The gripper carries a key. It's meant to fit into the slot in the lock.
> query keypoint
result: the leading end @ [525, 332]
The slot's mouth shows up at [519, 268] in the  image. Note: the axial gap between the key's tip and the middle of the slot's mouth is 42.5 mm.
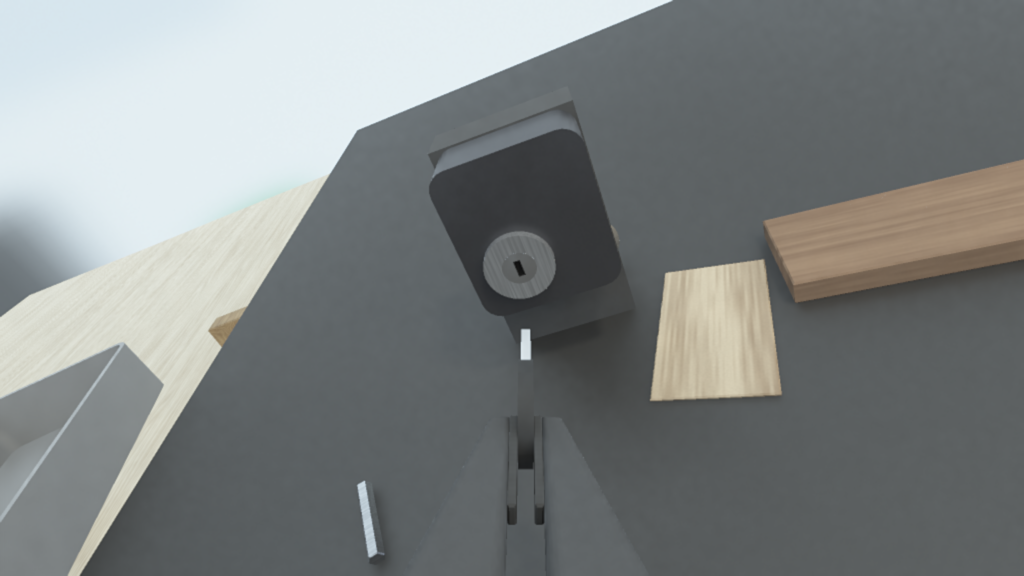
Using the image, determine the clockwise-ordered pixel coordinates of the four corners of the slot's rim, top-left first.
[512, 261], [519, 259], [526, 274], [519, 276]
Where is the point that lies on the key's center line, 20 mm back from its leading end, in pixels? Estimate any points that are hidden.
[525, 381]
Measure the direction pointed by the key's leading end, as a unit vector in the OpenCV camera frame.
[0.00, -0.53, 0.85]
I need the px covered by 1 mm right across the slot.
2.9
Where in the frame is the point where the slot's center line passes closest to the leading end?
[520, 343]
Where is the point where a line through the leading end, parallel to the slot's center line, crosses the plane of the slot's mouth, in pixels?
[523, 258]
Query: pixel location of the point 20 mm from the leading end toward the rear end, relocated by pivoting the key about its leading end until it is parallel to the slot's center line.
[527, 381]
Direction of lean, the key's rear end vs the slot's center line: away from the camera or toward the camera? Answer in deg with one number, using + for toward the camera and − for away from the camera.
0
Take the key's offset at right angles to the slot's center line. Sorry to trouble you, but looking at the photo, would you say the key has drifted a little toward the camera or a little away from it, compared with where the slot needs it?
toward
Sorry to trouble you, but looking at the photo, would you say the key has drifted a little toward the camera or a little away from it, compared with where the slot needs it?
toward
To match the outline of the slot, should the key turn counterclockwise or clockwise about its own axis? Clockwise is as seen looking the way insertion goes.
counterclockwise
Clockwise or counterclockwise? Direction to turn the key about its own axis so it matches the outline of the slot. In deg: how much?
20° counterclockwise
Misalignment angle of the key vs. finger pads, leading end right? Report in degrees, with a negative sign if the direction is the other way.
0
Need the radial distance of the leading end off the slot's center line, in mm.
4.2
